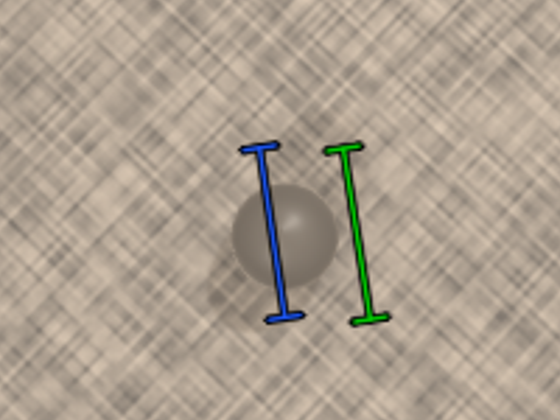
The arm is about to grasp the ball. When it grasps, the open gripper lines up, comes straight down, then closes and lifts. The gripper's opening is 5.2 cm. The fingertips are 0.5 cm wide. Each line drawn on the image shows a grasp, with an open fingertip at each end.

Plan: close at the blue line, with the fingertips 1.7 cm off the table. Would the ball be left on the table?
No.
